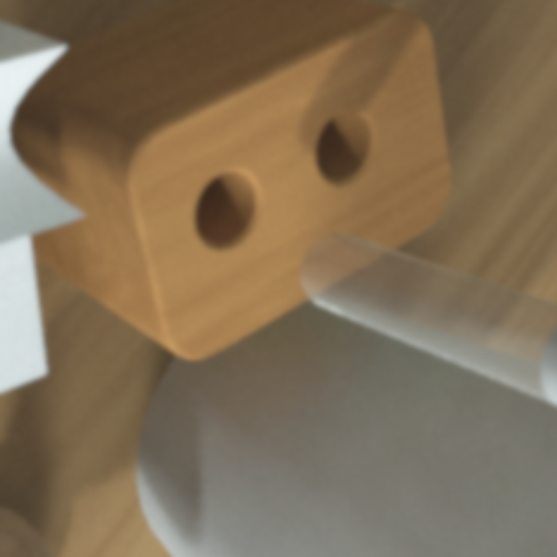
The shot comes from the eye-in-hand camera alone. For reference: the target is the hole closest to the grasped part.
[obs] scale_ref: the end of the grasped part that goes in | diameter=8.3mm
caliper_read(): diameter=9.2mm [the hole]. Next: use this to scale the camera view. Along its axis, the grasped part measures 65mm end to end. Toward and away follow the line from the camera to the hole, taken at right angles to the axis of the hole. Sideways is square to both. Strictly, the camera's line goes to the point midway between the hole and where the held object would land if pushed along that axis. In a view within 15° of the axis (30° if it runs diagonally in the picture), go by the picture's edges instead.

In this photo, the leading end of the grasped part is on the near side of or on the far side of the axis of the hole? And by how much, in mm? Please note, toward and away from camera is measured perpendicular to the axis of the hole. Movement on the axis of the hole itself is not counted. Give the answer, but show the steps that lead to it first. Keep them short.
Tip at (327, 268), hole at (228, 209)
Gap along the axis ≈ 13.5 mm
Pushed straight in, it lands at (249, 229)
Its miss has a component of 27.3 px to the far side
Scale that way ≈ 6.2 px/mm
Offset = 27.3 / 6.2 = 4.4 mm
Final answer: far side, 4.4 mm
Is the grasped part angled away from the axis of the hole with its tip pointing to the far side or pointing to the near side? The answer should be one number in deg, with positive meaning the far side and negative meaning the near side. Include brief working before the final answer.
If it were straight, the grasped part would be seen about 48° from end-on
It's seen about 43° from end-on
Its rear end leans 48 - 43 = 5° to the near side, so its tip points to the far side
Final answer: 5
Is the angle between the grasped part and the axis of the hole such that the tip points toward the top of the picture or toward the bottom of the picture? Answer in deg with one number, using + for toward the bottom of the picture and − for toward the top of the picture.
4
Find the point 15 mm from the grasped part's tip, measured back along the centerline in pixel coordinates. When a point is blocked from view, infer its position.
(428, 305)
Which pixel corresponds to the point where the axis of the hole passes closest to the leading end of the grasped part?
(306, 246)
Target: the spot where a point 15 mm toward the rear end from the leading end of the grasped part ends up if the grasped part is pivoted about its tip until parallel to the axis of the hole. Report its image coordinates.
(431, 319)
